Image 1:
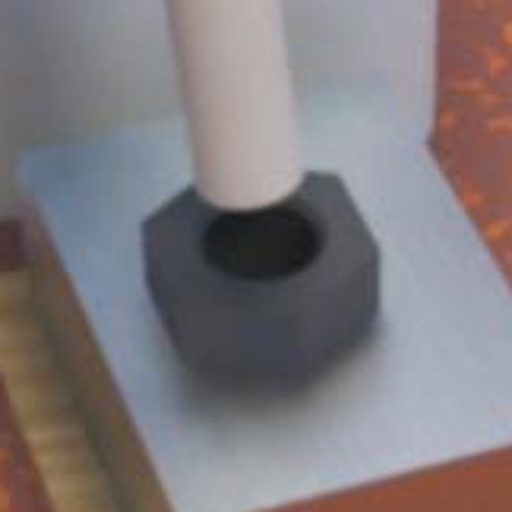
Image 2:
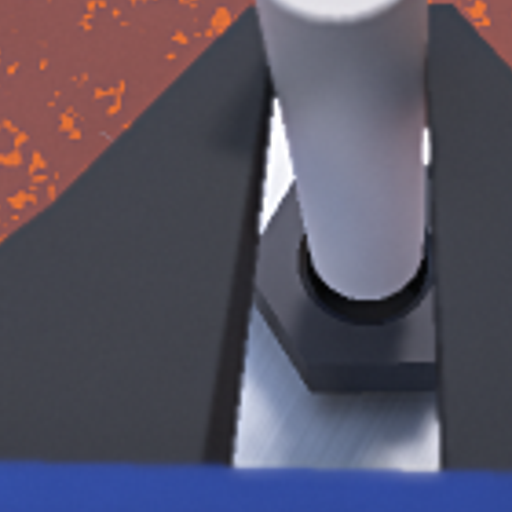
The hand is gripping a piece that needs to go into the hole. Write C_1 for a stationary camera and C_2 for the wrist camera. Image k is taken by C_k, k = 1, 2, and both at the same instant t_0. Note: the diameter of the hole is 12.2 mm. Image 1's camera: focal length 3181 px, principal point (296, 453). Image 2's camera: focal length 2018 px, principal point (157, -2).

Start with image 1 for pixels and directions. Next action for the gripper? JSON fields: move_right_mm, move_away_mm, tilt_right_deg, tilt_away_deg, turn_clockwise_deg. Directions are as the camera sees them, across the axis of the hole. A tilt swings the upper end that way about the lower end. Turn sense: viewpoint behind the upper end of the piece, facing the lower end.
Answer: {"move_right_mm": 0.9, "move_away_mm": -0.8, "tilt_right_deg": 6, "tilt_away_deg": -7, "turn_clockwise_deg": 0}
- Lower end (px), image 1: (249, 176)
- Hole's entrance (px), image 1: (260, 235)
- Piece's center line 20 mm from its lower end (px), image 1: (221, 6)
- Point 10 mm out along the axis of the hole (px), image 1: (258, 161)
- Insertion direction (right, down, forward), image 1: [0.01, 0.70, 0.72]
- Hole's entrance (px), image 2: (366, 260)
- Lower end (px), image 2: (366, 244)
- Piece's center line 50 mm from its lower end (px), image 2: (351, 91)
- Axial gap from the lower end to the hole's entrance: 7 mm
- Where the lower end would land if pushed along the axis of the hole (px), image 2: (367, 271)
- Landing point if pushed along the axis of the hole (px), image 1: (250, 230)
